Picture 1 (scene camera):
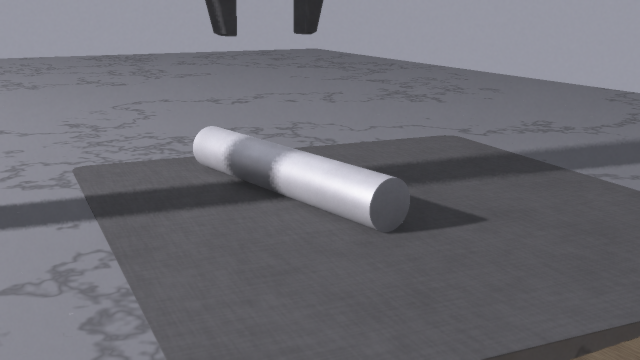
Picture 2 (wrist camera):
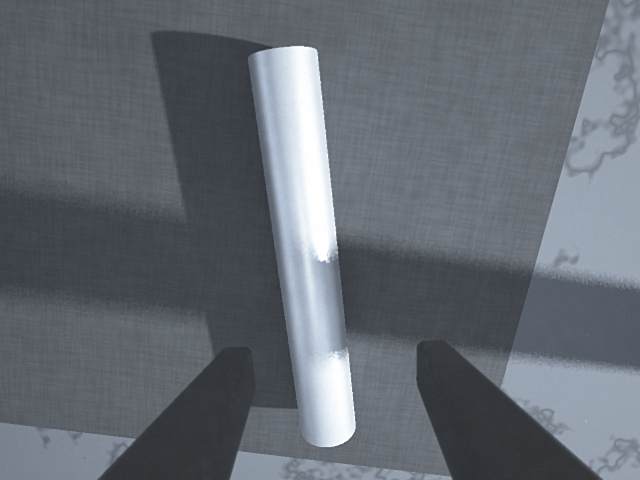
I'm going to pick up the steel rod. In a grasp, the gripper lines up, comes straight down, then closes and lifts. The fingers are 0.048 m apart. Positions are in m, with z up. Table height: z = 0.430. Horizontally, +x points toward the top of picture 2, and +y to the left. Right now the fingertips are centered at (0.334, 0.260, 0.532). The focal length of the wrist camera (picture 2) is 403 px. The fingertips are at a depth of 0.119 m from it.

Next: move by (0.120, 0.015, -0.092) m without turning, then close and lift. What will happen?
The fingers miss it, and close on air.

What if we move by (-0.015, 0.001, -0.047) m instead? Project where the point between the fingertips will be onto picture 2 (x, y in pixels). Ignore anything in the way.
(329, 335)

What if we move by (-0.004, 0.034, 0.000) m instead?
(220, 377)
